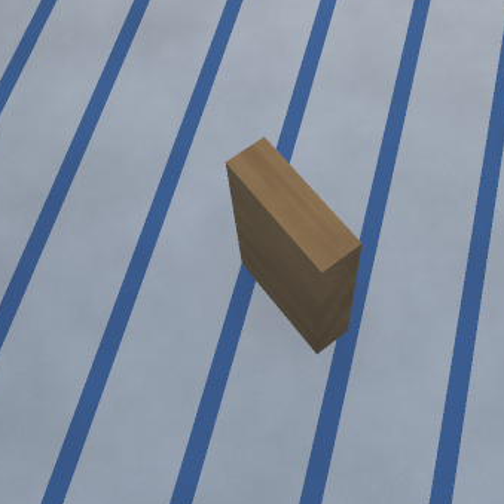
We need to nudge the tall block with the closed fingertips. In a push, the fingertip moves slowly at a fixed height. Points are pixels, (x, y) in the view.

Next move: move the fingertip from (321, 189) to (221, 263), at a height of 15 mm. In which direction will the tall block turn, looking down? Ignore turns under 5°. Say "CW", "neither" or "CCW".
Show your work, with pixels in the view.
In the view, it goes mostly left.
The center of mass is at (292, 255). Projected to the push's height, it's at (293, 282).
The push's line passes above the center of mass.
Pushing left, above the center of mass, turns it counterclockwise.
Answer: CCW
